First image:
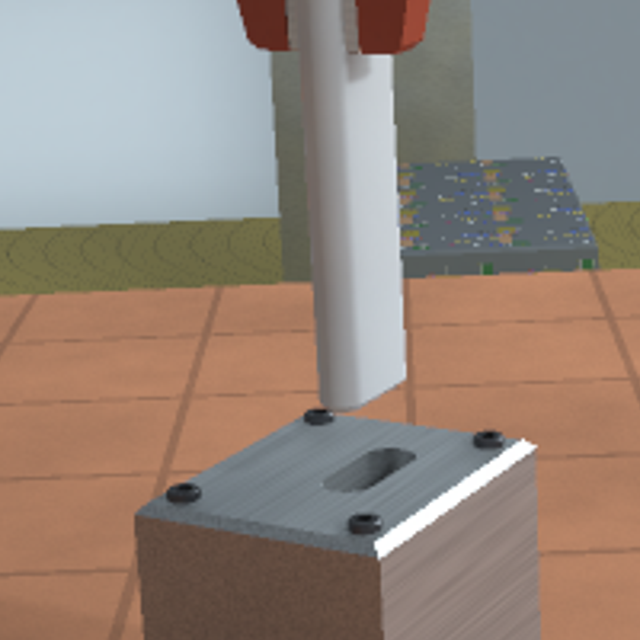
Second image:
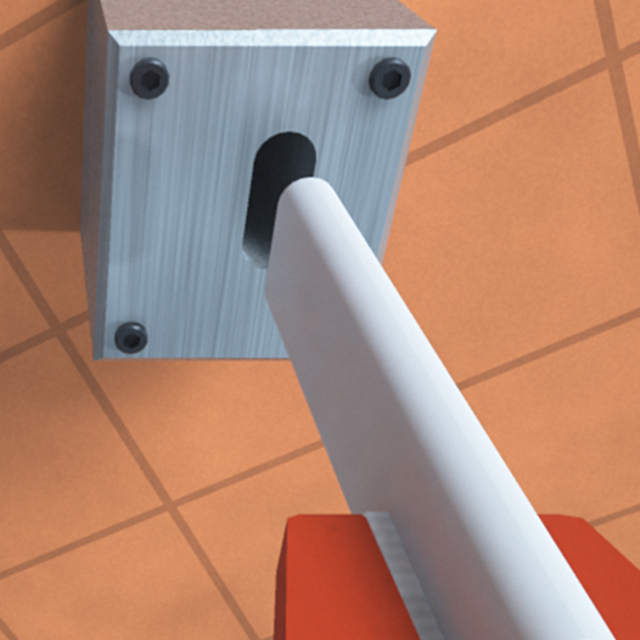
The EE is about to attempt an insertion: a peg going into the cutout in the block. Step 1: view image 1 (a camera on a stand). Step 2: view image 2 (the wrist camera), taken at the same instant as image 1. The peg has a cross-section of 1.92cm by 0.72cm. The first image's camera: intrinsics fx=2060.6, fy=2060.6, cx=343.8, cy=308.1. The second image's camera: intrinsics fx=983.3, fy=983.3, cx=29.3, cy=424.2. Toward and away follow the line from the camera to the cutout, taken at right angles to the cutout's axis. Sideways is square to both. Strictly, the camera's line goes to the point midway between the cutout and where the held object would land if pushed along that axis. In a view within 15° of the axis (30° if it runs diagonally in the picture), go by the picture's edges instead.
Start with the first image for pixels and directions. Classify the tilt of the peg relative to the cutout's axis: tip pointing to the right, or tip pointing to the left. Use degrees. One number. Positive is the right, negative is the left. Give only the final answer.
0

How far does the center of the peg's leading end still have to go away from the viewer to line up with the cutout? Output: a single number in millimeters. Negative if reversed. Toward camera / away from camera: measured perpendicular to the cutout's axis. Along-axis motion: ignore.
0.4

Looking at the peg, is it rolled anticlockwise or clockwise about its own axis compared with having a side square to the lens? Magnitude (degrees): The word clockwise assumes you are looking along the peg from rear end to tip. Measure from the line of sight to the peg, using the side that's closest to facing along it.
Clockwise, 31°

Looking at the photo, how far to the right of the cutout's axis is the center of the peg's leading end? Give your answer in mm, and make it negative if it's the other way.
-0.2
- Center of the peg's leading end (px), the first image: [363, 396]
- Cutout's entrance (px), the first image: [368, 469]
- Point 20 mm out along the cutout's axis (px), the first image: [362, 344]
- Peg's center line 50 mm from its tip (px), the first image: [346, 69]
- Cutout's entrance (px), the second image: [278, 203]
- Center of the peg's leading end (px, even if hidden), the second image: [296, 243]
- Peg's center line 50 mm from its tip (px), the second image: [417, 487]
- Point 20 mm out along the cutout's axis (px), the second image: [311, 268]
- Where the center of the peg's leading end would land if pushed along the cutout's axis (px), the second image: [277, 206]
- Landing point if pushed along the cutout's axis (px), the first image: [367, 470]
